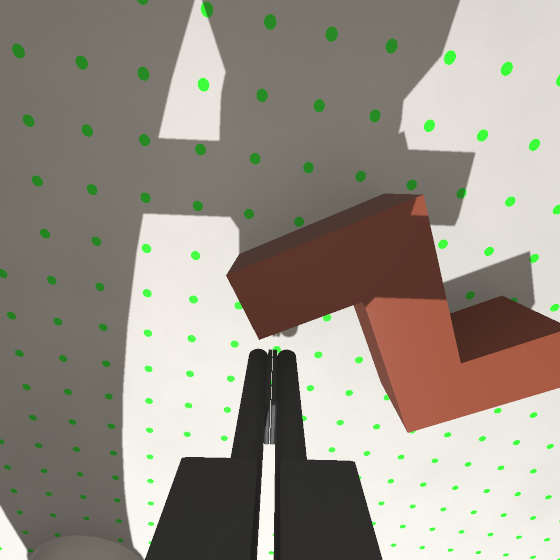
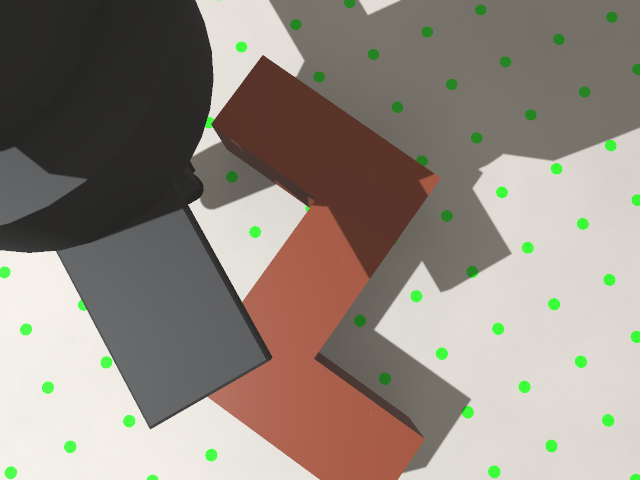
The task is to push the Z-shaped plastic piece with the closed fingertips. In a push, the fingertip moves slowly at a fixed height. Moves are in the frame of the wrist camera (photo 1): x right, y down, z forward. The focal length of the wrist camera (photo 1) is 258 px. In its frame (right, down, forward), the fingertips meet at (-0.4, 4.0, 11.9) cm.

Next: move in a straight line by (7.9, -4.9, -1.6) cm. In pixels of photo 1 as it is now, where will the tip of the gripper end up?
(468, 257)

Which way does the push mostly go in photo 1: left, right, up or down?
right

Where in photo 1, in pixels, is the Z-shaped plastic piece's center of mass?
(396, 314)

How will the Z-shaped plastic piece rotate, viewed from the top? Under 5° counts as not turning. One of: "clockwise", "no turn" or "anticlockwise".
clockwise

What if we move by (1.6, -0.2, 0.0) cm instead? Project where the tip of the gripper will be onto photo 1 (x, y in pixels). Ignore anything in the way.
(306, 361)

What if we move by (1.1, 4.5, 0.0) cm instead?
(296, 462)

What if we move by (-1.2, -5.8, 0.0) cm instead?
(247, 240)
